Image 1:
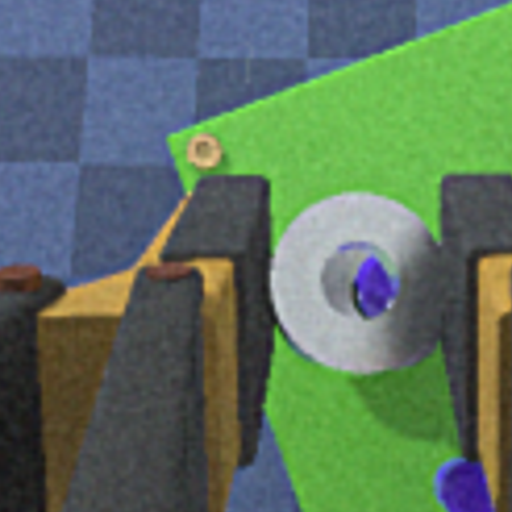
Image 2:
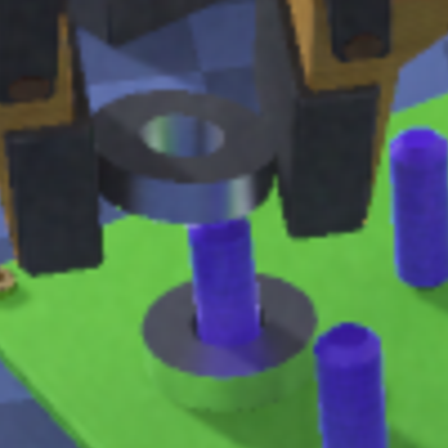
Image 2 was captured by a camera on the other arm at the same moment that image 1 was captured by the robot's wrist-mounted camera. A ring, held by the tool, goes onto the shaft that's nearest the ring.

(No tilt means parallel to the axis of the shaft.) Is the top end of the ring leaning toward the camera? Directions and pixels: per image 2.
No
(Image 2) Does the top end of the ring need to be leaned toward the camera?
Yes
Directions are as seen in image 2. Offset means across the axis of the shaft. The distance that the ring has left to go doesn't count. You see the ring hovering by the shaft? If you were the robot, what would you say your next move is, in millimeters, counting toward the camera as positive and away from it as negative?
-3 mm
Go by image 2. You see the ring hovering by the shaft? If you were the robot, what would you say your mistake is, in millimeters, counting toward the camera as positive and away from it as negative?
+3 mm
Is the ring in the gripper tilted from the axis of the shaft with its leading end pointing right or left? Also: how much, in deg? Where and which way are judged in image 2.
left, 9 deg
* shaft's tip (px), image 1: [384, 279]
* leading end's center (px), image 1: [353, 287]
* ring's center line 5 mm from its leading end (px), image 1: [358, 281]
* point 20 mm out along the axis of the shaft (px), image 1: [385, 259]
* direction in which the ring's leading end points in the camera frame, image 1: [-0.15, 0.33, 0.93]
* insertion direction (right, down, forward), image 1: [0.02, 0.29, 0.96]
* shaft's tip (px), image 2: [217, 216]
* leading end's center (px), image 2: [180, 177]
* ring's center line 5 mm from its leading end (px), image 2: [182, 143]
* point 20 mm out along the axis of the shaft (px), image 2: [202, 85]
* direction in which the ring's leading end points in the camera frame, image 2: [-0.14, 0.78, 0.61]
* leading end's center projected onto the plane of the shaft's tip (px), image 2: [186, 230]
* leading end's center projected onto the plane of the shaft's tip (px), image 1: [354, 294]
